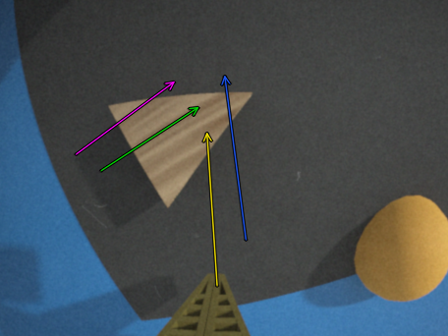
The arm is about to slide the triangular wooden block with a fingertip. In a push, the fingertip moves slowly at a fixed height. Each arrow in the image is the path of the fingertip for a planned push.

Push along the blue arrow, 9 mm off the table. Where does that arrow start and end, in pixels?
From [245, 239] to [224, 76]

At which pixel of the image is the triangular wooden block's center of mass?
[180, 131]

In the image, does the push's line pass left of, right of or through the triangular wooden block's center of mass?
Right of it

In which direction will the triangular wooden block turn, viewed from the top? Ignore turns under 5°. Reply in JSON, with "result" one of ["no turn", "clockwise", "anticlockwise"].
{"result": "anticlockwise"}
